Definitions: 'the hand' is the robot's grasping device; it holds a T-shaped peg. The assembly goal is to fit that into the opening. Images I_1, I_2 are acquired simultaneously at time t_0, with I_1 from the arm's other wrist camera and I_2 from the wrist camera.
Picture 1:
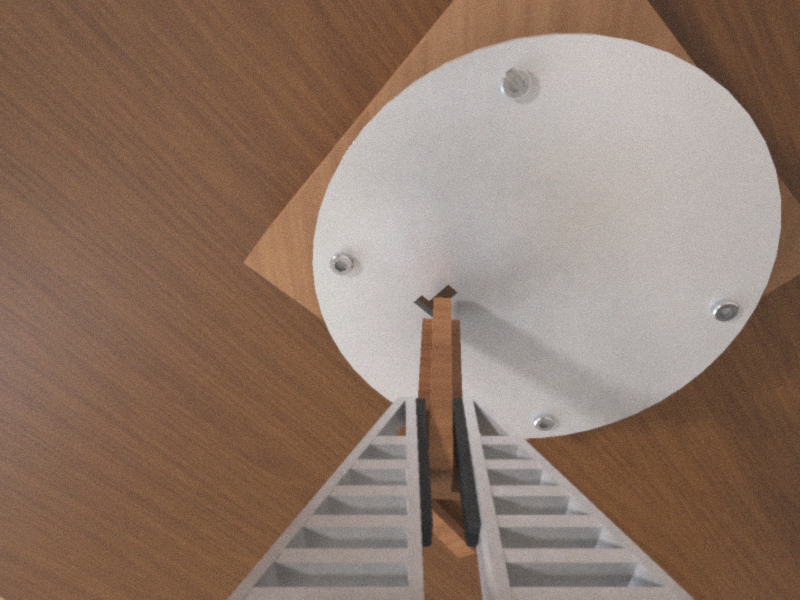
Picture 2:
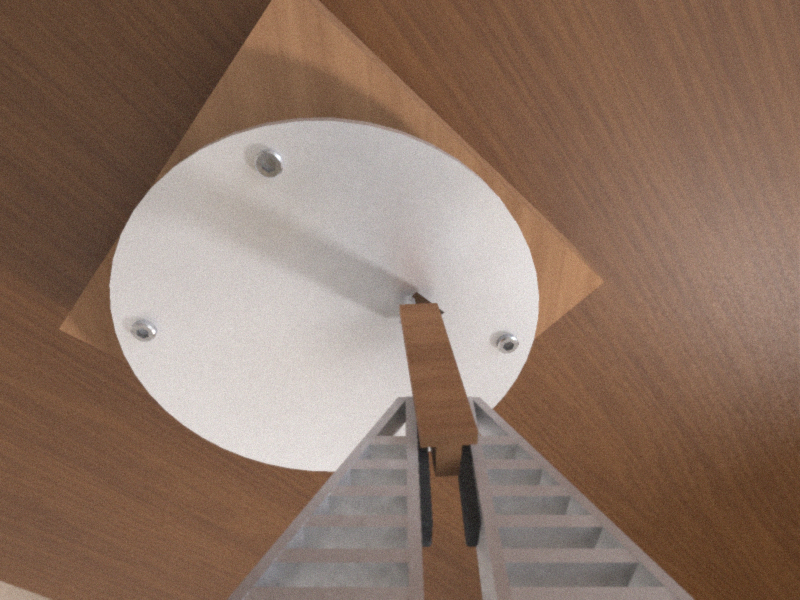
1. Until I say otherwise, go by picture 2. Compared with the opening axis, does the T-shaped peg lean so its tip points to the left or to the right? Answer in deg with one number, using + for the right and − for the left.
-1
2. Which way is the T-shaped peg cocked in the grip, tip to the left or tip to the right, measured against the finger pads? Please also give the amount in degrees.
4° left
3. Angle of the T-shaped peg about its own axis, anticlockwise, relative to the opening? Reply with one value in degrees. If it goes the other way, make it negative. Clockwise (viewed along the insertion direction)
42
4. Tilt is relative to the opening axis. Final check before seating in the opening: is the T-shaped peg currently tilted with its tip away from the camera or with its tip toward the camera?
It is tilted with its tip 6° away from the camera.
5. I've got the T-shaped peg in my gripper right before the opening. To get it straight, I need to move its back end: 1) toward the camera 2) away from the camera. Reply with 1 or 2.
2
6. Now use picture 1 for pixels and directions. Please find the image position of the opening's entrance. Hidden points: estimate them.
(441, 302)
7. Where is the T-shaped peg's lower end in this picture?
(441, 312)
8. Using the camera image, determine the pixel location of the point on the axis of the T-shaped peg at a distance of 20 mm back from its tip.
(440, 368)
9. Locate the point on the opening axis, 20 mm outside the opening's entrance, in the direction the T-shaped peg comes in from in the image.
(441, 348)
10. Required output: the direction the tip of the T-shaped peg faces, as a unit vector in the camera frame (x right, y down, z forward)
[0.07, -0.63, 0.78]
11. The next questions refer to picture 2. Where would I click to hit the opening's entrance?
(417, 314)
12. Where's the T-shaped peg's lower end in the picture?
(418, 320)
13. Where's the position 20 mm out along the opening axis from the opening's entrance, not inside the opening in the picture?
(426, 362)
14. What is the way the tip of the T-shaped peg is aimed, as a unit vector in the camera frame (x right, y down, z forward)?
[-0.07, -0.44, 0.89]
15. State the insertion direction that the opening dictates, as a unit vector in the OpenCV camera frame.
[-0.07, -0.54, 0.84]
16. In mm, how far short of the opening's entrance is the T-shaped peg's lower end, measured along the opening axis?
4 mm
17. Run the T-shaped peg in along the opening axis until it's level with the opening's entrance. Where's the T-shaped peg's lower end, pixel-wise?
(416, 312)
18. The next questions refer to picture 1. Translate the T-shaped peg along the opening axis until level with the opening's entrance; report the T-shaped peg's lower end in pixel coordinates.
(441, 304)
